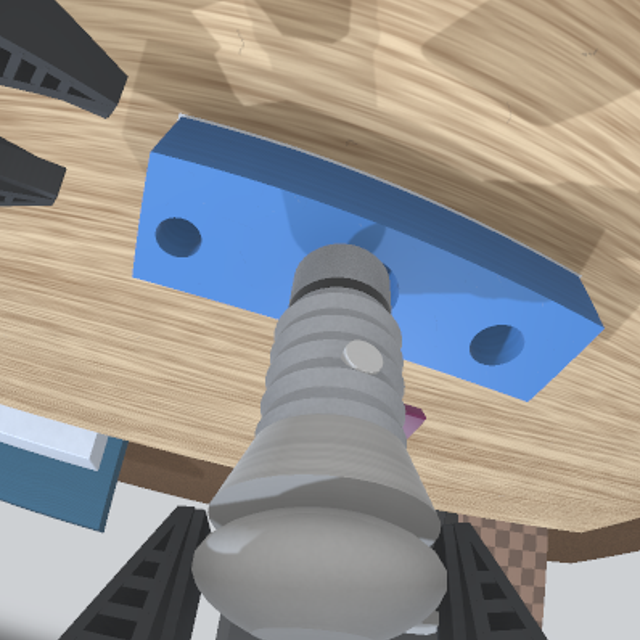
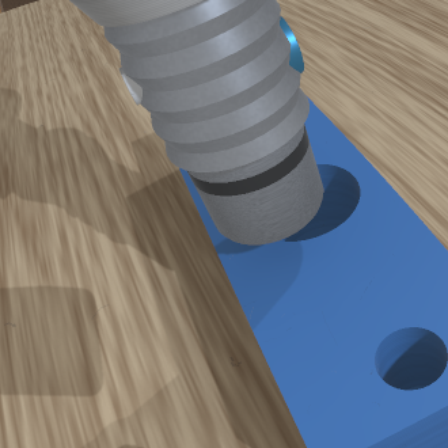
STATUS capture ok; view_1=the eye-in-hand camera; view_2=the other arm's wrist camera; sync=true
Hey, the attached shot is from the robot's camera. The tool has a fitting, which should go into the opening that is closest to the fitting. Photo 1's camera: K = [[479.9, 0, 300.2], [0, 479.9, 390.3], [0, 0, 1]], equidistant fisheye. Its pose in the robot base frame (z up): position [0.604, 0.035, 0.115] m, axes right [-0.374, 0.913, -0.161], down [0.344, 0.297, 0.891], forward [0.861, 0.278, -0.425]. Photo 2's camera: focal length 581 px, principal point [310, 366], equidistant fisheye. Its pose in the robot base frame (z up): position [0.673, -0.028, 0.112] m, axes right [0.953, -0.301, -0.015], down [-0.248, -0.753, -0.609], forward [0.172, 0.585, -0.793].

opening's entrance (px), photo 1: [352, 292]
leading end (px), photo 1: [341, 281]
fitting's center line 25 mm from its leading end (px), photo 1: [337, 351]
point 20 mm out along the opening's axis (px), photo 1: [352, 342]
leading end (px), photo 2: [268, 204]
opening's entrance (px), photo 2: [304, 200]
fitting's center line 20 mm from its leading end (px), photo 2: [239, 131]
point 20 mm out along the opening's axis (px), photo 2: [280, 132]
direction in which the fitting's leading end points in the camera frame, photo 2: [0.23, 0.50, 0.83]
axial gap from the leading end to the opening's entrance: 8.8 mm
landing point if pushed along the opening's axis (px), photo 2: [280, 233]
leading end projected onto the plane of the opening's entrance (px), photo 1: [342, 261]
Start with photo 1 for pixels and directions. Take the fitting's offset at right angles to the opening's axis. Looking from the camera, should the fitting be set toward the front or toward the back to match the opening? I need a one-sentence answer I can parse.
It should be set toward the back.
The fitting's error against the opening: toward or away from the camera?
Toward
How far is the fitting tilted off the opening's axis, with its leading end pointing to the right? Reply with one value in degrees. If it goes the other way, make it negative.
1
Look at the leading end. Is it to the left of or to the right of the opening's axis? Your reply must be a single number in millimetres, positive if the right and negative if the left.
-2.9
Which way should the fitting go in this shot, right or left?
It should go right.
